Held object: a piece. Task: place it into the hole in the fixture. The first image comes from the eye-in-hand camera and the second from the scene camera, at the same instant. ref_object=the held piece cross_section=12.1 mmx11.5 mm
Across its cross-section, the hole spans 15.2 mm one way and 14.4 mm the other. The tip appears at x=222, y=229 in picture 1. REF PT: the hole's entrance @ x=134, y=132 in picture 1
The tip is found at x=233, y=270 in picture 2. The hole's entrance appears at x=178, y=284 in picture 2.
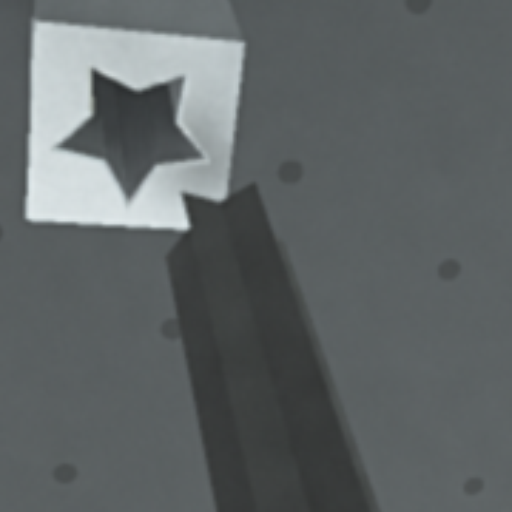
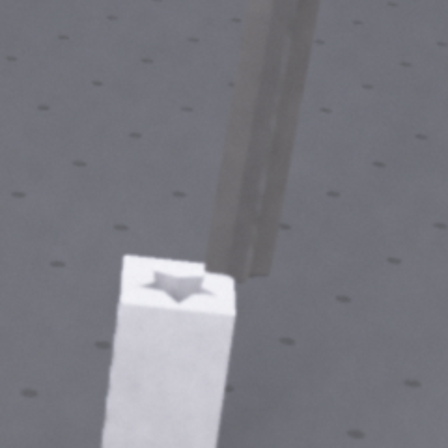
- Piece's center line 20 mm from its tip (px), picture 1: x=251, y=331
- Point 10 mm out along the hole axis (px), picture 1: x=139, y=172
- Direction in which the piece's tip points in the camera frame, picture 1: [-0.25, -0.52, 0.82]
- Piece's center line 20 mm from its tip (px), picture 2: x=251, y=166
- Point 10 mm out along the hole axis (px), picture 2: x=185, y=233
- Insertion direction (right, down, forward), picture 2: [-0.09, 0.90, 0.43]
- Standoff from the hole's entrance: 6.9 mm
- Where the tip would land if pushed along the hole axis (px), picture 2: x=228, y=306
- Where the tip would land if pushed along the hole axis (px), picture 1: x=215, y=200

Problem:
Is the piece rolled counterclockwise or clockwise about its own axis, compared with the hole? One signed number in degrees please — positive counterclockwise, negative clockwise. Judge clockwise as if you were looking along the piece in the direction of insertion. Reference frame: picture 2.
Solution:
+12

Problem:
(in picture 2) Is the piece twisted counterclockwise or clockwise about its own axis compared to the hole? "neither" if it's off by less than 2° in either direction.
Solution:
Counterclockwise

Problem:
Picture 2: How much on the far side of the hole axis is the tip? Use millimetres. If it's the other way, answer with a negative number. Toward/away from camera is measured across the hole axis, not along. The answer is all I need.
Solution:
-6.4

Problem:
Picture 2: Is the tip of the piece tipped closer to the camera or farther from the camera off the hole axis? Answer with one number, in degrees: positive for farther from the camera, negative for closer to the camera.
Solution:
+1
